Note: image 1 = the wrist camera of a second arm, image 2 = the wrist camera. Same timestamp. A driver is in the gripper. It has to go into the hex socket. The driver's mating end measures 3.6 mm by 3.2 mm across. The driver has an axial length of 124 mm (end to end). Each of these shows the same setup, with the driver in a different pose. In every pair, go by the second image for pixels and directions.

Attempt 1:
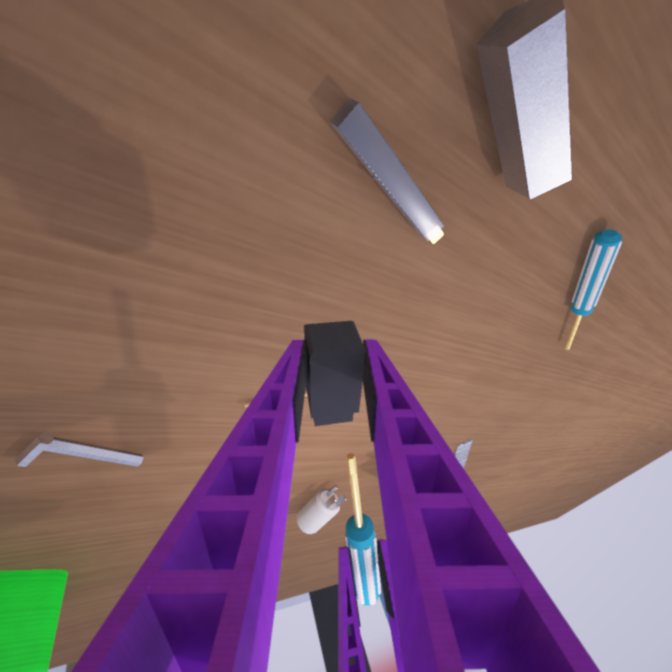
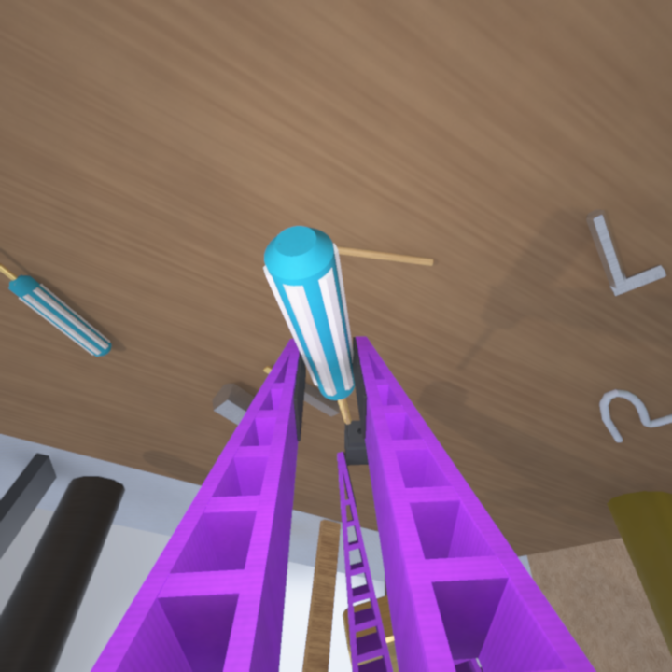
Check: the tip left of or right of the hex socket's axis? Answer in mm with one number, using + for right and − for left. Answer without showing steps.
-7.3

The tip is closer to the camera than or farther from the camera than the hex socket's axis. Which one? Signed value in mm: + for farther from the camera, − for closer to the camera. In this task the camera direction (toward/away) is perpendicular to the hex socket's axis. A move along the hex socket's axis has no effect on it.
-6.3

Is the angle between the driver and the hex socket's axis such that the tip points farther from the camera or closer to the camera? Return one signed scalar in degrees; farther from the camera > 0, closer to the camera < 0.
9
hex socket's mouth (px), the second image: (360, 431)

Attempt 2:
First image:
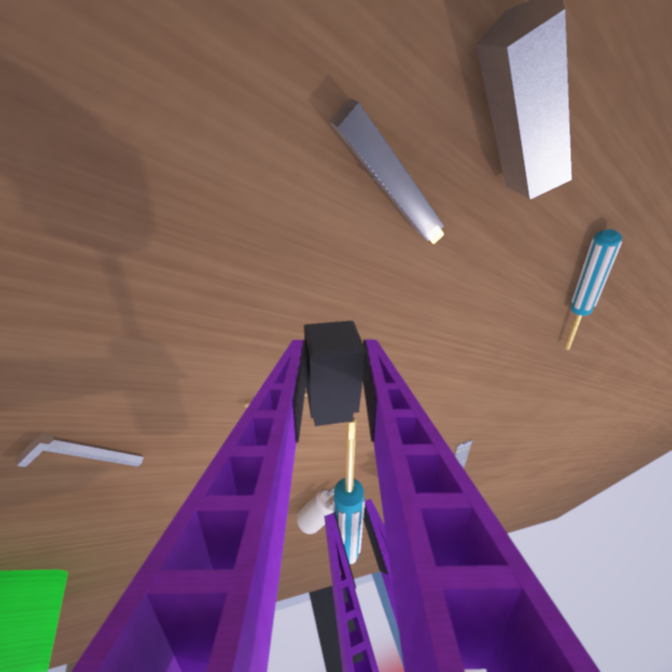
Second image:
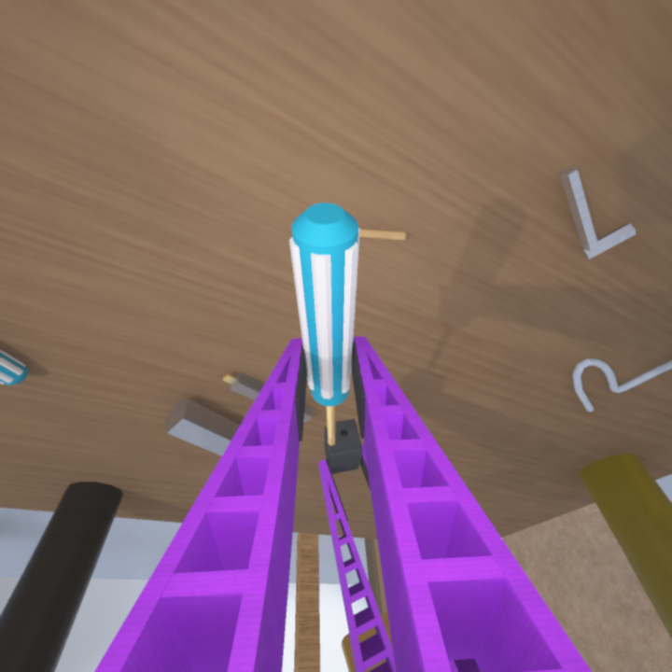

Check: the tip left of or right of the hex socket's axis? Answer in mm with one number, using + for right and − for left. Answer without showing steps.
-5.6

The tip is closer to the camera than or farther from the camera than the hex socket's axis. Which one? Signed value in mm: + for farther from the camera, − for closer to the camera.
-6.2

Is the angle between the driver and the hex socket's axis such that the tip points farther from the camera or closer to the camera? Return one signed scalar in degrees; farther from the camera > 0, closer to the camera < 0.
1
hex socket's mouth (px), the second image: (344, 433)

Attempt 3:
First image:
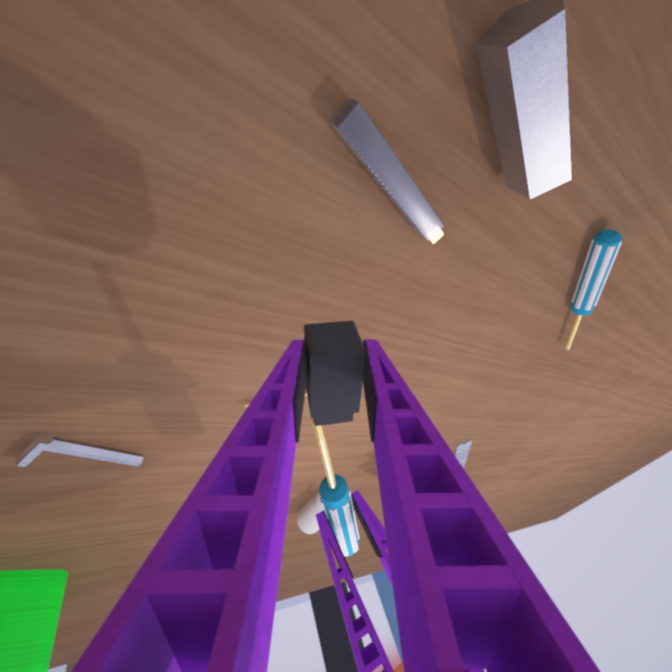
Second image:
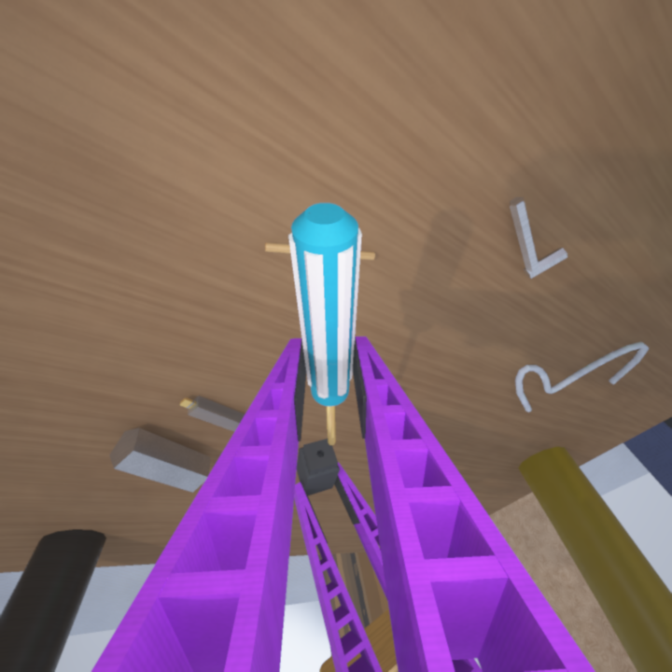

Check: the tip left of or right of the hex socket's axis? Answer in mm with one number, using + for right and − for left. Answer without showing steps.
3.8

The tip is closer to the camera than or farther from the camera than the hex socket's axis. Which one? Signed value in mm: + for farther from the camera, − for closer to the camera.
3.9

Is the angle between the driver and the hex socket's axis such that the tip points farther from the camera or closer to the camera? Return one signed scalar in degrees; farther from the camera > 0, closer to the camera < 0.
6
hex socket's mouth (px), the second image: (320, 453)

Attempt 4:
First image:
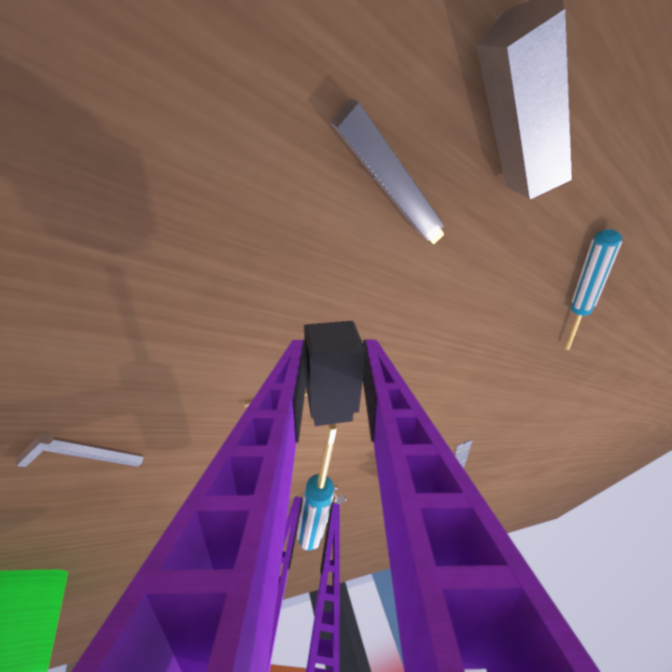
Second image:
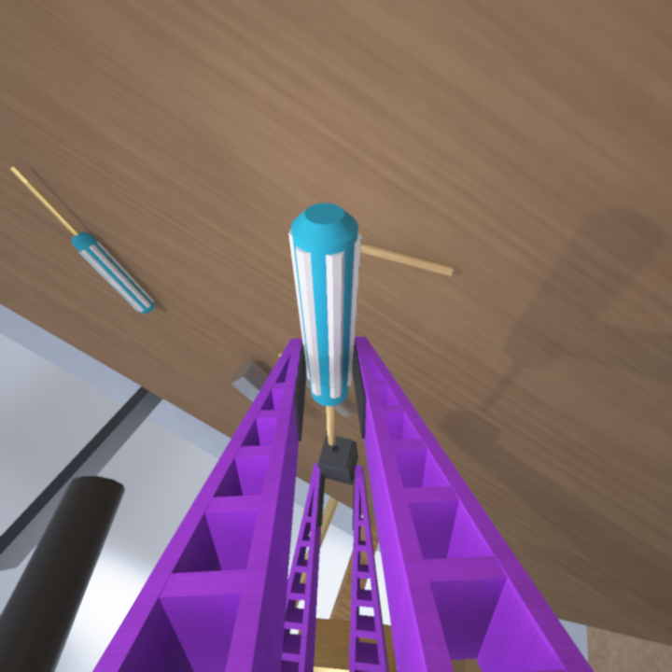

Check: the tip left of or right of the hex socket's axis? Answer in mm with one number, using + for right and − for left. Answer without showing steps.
-0.9

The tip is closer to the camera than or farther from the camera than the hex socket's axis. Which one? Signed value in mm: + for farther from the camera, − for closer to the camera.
0.6

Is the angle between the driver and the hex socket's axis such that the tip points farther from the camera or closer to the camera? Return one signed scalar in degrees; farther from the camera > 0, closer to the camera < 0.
-1
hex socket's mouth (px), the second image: (335, 449)
